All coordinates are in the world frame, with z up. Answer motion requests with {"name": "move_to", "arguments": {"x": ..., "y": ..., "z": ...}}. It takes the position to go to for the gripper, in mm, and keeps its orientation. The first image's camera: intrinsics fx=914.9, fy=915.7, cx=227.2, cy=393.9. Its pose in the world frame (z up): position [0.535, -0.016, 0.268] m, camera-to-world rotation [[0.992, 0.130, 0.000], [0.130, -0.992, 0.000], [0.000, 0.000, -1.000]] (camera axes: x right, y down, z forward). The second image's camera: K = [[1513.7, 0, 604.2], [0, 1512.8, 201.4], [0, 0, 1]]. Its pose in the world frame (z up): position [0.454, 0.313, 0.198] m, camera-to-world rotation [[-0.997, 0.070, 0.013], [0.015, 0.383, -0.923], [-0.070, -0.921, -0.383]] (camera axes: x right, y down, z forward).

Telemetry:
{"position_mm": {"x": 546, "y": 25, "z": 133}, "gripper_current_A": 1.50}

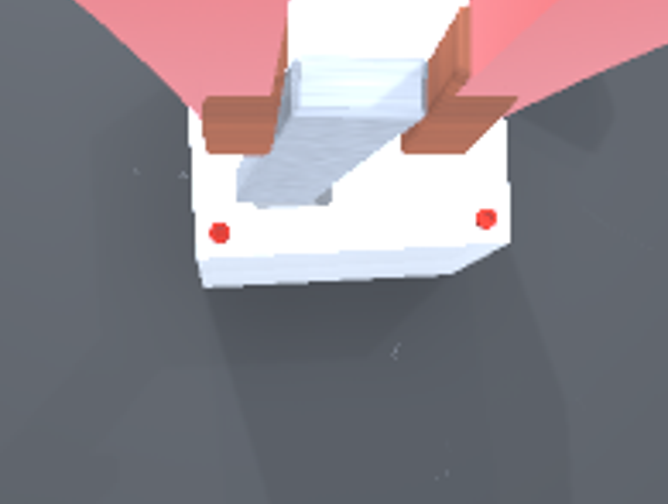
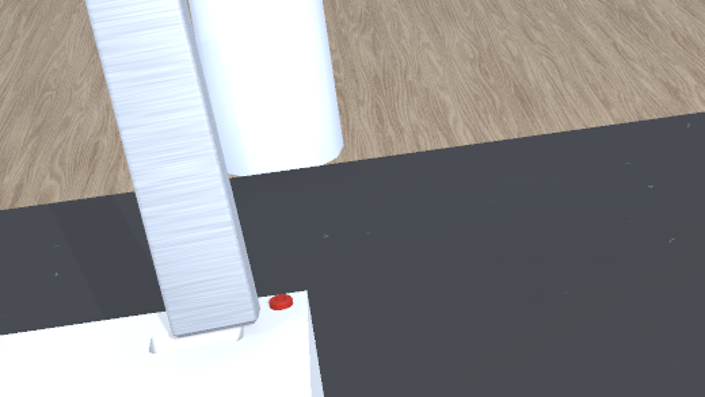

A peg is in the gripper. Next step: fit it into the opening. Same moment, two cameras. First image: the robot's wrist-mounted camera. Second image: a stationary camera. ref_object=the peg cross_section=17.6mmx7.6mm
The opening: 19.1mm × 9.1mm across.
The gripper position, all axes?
{"x": 546, "y": 25, "z": 133}
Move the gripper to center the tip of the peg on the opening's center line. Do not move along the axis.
{"name": "move_to", "arguments": {"x": 551, "y": 26, "z": 133}}
